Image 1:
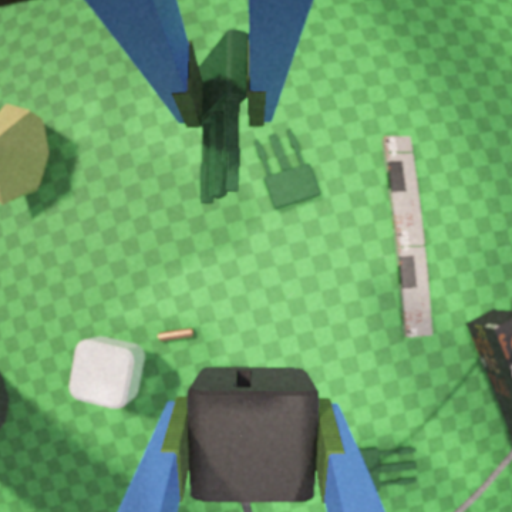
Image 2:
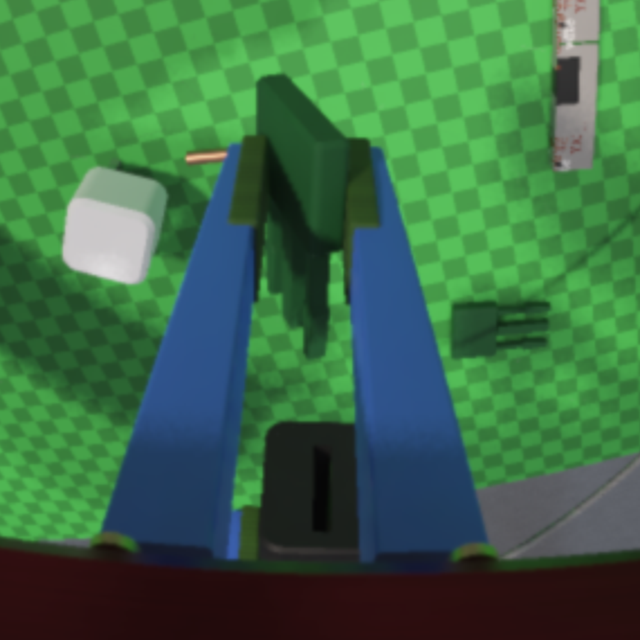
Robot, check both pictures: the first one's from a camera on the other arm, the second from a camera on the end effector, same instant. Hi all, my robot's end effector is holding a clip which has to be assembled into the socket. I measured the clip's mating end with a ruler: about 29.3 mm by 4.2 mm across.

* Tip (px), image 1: (218, 197)
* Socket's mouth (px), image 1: (243, 378)
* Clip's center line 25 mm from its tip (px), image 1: (219, 122)
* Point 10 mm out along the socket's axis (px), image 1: (243, 346)
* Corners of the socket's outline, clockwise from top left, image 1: (236, 370), (251, 370), (250, 387), (233, 387)
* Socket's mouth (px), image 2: (322, 486)
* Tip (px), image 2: (294, 320)
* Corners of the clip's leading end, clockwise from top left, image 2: (266, 287), (283, 284), (326, 356), (307, 360)
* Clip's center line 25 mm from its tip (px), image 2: (297, 224)
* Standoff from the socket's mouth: 56.9 mm
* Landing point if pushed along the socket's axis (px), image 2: (290, 484)
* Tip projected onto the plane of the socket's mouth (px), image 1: (217, 377)

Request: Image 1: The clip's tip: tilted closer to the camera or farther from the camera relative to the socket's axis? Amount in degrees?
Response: 0°

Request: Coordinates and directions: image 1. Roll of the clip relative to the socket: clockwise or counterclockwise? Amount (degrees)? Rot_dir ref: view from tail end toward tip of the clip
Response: 22° counterclockwise

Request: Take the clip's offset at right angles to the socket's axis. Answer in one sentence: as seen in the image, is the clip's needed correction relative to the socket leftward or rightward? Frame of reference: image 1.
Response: Its needed correction is rightward.

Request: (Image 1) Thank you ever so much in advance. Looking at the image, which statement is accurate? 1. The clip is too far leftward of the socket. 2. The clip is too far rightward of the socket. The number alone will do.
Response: 1

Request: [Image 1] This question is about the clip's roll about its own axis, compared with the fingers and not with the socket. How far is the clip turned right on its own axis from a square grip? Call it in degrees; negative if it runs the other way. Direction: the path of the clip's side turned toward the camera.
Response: 22

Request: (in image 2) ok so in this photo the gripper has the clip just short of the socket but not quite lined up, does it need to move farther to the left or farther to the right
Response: farther to the right

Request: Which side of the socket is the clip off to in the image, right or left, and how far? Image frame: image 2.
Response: Left, 8.3 mm

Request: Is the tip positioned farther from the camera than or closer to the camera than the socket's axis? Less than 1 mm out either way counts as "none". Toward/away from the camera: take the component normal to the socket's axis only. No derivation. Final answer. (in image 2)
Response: none
